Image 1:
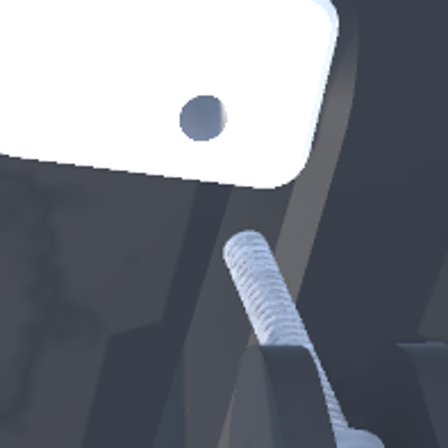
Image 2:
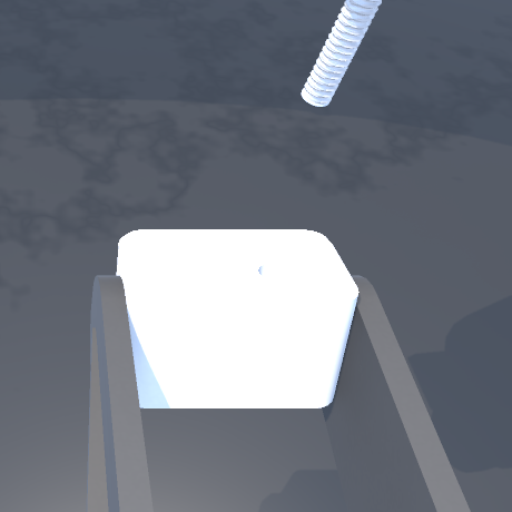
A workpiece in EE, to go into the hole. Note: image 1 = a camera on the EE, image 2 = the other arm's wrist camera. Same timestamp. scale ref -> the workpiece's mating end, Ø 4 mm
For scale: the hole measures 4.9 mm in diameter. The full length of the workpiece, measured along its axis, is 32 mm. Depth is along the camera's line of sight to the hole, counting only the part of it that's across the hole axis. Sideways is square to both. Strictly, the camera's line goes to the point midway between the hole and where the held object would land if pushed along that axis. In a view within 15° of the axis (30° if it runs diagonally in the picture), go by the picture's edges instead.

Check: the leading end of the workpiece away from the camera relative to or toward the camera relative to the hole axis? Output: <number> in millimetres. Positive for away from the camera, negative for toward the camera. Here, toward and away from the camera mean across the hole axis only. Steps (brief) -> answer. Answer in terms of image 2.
Image 2: tip at (314, 98), hole at (274, 272)
Image 1: tip at (244, 247), hole at (203, 118)
Let g be the gap along the axis, d the offset away from image 2's camera, and s the offset to the right in image 2
s ≈ 1.1 mm
In image 2 it looks 23.1 mm out along the axis: 0.87 g + 0.5 d = 23.1
In image 1 it looks -1.7 mm across the axis (right is positive): 0.81 d + 0.58 s = -1.7
Solving: g = 28.2 mm, d = -2.9 mm
Final answer: -2.9
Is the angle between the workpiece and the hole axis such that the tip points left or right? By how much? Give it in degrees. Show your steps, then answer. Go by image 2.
Tip at (314, 98)
10 mm back along its center line: (348, 32)
If it were straight, that would be at (329, 21)
The difference has a component of 20.4 px right
At about 8.46 px/mm, that's 20.4 / 8.46 = 2.4 mm
Its tail end leans asin(2.4 / 10) = 14° that way, so its tip points left
Final answer: Left, 14 degrees
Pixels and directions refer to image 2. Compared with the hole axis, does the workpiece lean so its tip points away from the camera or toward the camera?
Away
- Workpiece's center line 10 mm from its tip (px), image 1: (275, 319)
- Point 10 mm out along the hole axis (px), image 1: (218, 149)
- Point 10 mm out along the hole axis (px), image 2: (285, 212)
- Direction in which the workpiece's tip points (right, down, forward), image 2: [-0.16, 0.65, 0.74]
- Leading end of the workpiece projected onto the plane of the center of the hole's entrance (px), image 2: (280, 282)
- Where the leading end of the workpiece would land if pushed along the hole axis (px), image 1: (198, 147)
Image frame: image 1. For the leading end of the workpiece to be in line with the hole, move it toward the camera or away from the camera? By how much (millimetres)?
Toward, 2.6 mm
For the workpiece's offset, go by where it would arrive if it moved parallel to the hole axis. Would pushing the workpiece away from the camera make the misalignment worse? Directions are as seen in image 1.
Yes
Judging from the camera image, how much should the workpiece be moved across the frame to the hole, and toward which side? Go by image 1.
1.7 mm toward the right
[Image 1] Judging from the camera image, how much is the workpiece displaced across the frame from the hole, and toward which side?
1.7 mm toward the left
